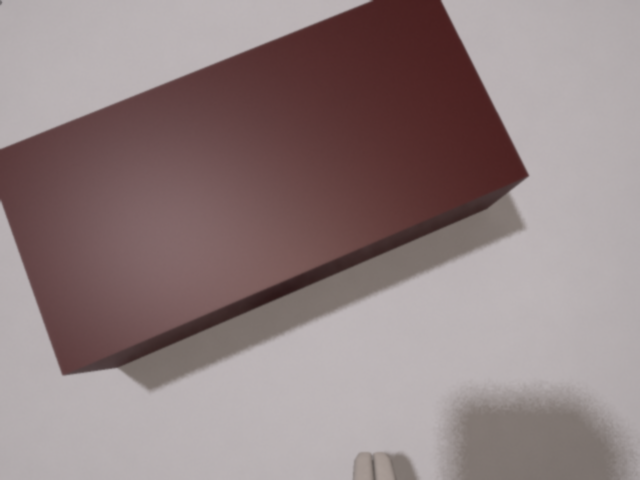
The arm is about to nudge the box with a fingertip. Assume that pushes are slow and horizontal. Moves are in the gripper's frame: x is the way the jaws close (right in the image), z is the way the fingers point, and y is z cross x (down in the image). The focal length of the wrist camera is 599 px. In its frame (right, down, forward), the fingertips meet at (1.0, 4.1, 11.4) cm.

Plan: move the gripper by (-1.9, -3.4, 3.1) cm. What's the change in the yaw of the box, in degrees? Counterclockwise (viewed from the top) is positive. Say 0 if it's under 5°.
0
